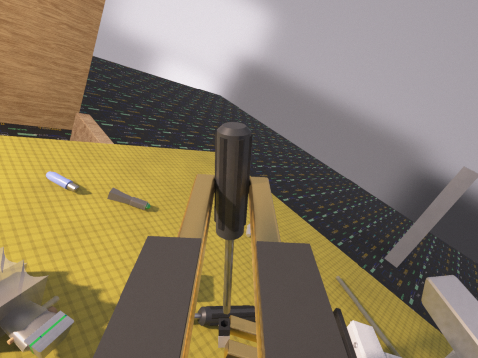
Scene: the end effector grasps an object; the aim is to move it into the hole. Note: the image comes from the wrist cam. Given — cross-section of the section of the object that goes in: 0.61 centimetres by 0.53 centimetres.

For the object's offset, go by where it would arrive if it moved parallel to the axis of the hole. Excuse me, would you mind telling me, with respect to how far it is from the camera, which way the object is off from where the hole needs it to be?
Too far from the camera

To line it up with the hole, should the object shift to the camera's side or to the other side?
the camera's side

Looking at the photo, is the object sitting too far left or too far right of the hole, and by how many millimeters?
Too far right, 1.4 mm

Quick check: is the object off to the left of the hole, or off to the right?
It's off to the right.

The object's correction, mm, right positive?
-1.4 mm
